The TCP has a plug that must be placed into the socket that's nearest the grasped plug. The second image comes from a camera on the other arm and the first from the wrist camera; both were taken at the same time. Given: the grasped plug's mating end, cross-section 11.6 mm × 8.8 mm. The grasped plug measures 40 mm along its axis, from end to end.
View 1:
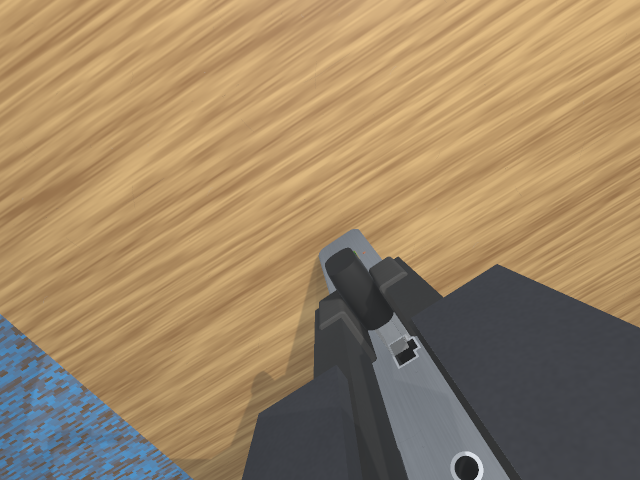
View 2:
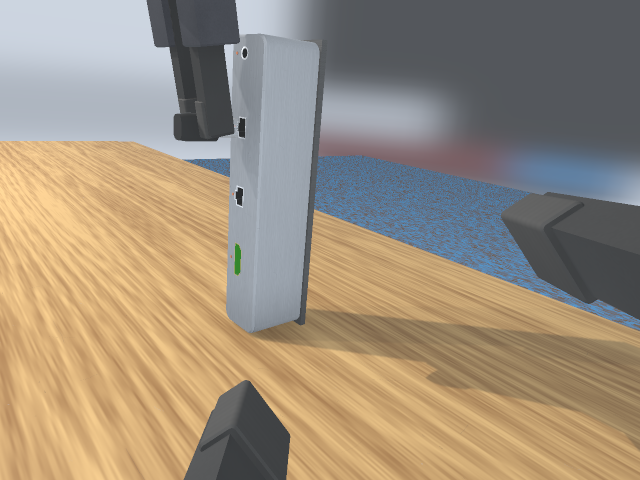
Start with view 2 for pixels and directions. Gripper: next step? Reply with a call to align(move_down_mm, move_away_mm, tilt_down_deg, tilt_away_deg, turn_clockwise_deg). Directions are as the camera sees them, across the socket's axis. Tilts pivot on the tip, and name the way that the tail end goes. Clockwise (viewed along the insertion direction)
align(0.0, 0.0, 0, -1, 0)
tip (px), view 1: [396, 342]
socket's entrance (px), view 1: [402, 350]
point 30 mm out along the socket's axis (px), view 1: [361, 293]
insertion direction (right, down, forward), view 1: [0.55, 0.77, 0.32]
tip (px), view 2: [236, 127]
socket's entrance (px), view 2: [242, 127]
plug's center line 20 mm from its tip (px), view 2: [207, 127]
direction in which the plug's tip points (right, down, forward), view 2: [0.76, -0.14, 0.64]
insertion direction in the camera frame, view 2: [0.75, -0.13, 0.64]
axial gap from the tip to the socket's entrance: 4.6 mm
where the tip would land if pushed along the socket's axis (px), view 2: [242, 127]
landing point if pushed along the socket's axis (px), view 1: [402, 350]
